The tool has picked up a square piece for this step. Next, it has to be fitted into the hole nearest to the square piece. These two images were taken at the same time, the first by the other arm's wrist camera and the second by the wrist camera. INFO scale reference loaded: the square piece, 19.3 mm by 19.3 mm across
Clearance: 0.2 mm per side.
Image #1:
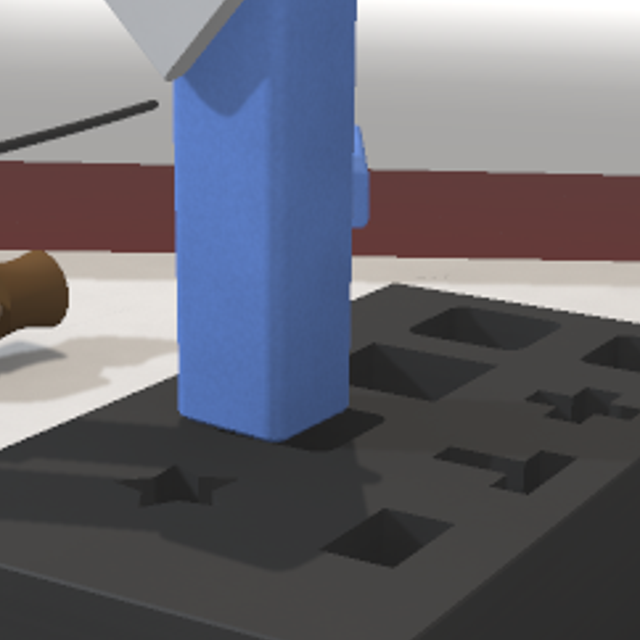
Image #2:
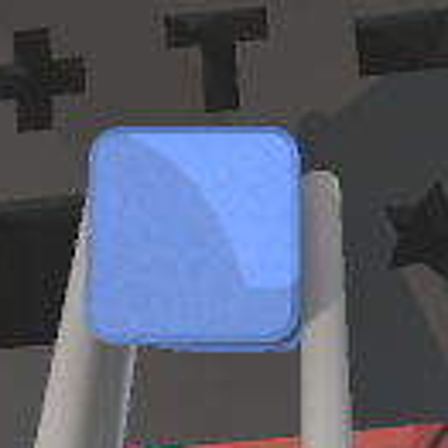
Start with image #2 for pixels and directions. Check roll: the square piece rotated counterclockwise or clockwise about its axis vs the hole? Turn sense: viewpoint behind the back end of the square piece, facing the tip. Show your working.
Across its tip, its midline runs from (185, 289) to (295, 288)
Matched to the hole, that would run from (185, 293) to (295, 283)
So it's rolled about 5° clockwise
Answer: clockwise

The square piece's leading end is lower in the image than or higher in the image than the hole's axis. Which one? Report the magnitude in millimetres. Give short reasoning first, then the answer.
Tip at (240, 288), hole at (233, 251)
Gap along the axis ≈ 0.7 mm
Pushed straight in, it lands at (240, 288)
Its miss has a component of 37.3 px down in the image
Scale that way ≈ 6.36 px/mm
Offset = 37.3 / 6.36 = 5.9 mm
Answer: lower, 5.9 mm

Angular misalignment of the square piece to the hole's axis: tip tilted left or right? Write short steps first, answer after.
Tip at (240, 288)
50 mm back along its center line: (221, 266)
If it were straight, that would be at (204, 275)
The difference has a component of 16.6 px right
At about 8.1 px/mm, that's 16.6 / 8.1 = 2.0 mm
Its back end leans asin(2.0 / 50) = 2° that way, so its tip points left
Answer: left

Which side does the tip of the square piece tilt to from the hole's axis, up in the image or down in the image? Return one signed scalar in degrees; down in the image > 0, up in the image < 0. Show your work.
Tip at (240, 288)
50 mm back along its center line: (221, 266)
If it were straight, that would be at (204, 275)
The difference has a component of 9.0 px up in the image
At about 8.34 px/mm, that's 9.0 / 8.34 = 1.1 mm
Its back end leans asin(1.1 / 50) = 1° that way, so its tip points down in the image
Answer: +1

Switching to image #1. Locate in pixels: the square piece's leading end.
(264, 412)

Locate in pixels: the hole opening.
(301, 423)

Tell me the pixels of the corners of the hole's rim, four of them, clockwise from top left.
(207, 429), (279, 394), (392, 417), (325, 454)

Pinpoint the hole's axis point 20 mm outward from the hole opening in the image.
(303, 290)

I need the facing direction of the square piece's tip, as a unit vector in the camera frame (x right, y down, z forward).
[-0.03, 0.92, 0.39]

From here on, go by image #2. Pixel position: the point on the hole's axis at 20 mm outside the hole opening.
(221, 243)

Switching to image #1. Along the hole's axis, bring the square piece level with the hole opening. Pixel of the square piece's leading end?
(264, 417)
